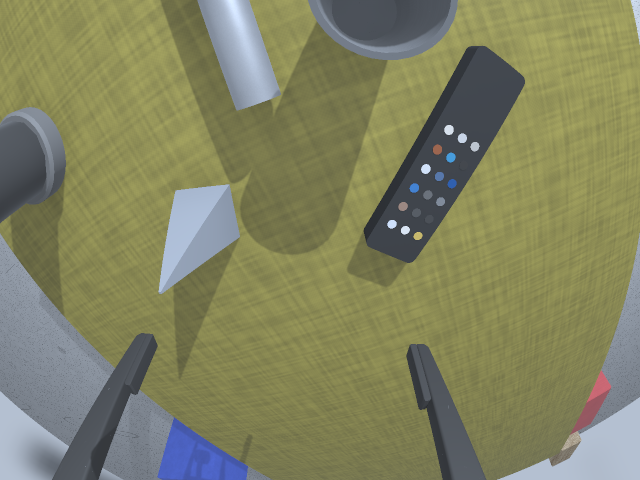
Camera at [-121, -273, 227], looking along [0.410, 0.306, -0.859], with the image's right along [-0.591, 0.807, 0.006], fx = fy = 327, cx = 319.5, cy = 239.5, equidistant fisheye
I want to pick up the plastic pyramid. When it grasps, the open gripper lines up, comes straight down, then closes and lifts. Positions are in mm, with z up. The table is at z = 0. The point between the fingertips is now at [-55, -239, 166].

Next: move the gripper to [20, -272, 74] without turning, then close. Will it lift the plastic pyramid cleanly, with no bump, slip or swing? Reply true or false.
true

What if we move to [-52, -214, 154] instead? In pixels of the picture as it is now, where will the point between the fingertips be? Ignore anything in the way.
[336, 355]

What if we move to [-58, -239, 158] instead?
[284, 325]

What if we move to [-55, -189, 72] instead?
[367, 256]

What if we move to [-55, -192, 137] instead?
[381, 339]
